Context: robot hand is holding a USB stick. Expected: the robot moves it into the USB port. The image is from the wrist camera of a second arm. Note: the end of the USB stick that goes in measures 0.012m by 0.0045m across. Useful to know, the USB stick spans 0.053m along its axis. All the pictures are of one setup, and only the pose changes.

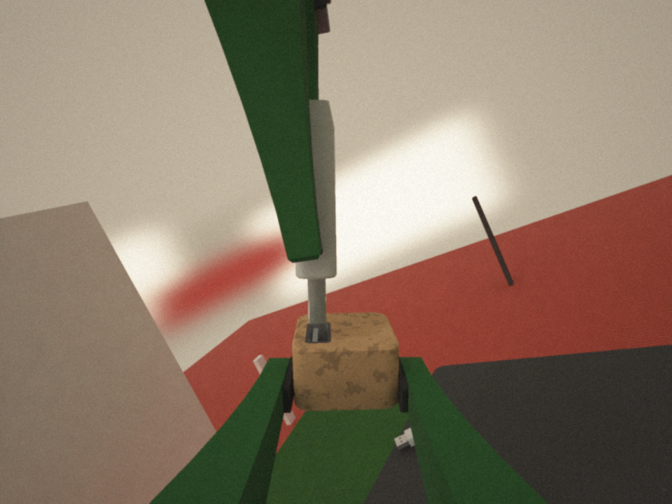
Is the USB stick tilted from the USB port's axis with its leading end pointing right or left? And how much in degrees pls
0°

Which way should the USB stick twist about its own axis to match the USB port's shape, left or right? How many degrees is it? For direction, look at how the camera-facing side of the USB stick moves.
0°

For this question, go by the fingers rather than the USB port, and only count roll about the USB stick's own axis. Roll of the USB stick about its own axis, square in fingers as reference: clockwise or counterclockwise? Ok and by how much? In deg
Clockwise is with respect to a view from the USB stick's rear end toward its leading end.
Counterclockwise, 3°

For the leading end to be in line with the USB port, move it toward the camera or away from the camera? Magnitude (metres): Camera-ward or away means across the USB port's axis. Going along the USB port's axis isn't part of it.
0.000 m

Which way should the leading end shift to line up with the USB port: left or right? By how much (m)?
0.000 m

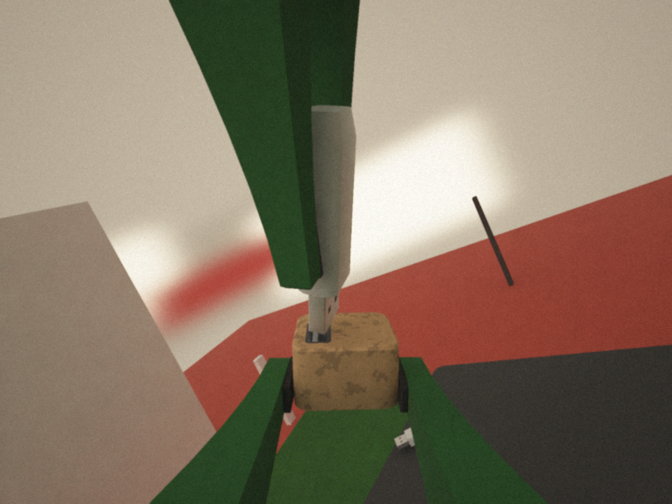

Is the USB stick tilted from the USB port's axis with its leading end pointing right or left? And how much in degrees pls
Left, 2°

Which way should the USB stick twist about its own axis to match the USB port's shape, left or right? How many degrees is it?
Right, 19°

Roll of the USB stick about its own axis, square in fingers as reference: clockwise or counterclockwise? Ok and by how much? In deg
0°

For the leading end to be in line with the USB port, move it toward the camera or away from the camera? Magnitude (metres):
Toward, 0.001 m

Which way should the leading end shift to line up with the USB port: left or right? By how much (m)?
Left, 0.002 m

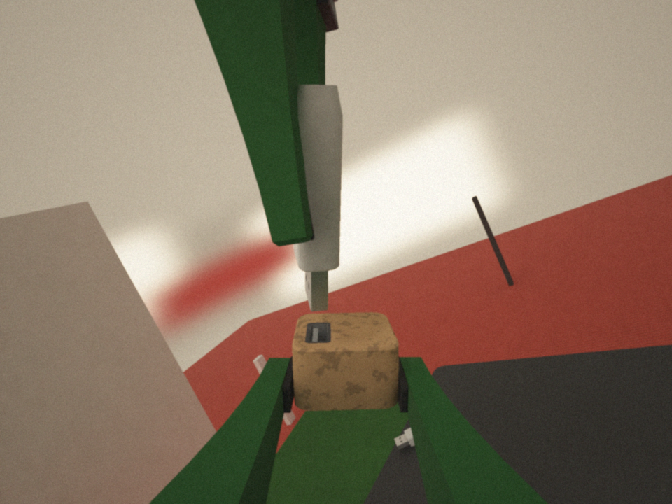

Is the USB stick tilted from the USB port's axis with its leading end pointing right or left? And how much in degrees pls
Left, 1°

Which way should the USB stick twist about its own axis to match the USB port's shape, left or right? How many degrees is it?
Left, 10°

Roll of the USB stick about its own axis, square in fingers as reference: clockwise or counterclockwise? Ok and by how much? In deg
Counterclockwise, 21°

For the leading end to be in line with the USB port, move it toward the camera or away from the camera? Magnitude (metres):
Toward, 0.003 m

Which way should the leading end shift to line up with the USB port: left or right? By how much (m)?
0.000 m

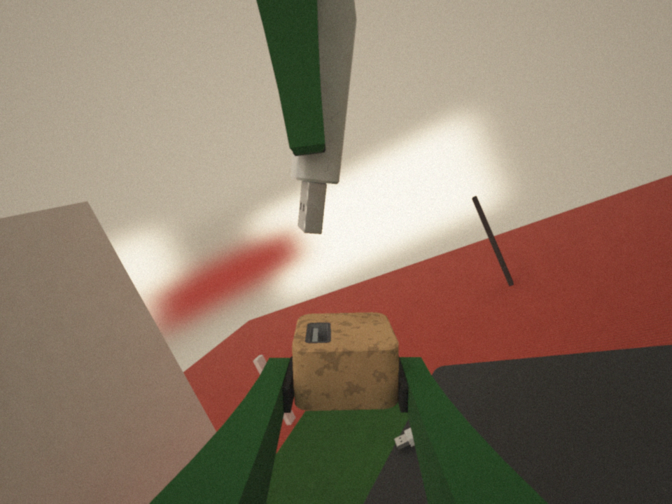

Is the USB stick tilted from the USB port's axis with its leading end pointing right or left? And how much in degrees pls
Left, 7°

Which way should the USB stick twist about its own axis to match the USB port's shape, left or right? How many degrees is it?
Left, 11°

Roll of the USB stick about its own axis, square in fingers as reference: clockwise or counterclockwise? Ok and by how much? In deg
Counterclockwise, 11°

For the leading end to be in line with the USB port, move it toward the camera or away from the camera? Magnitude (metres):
Away, 0.002 m

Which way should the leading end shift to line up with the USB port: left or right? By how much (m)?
Right, 0.002 m

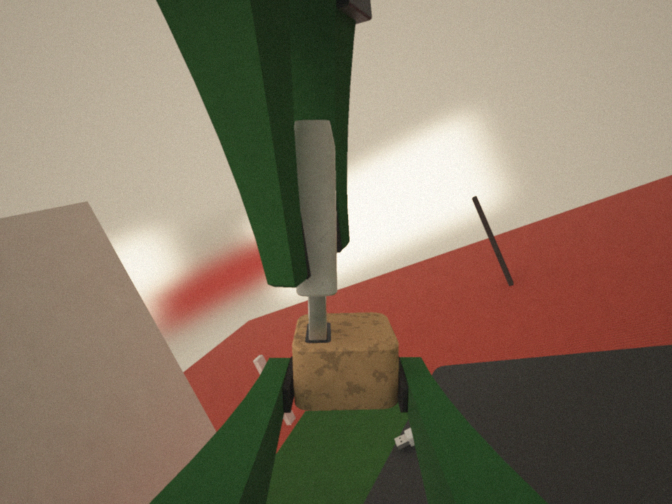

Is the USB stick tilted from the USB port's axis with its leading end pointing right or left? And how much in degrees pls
0°

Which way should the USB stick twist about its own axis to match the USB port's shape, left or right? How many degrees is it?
0°

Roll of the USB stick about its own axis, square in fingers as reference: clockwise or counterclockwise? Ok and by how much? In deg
Counterclockwise, 25°

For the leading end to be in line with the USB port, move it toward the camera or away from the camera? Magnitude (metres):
0.000 m

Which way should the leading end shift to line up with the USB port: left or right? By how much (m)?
0.000 m
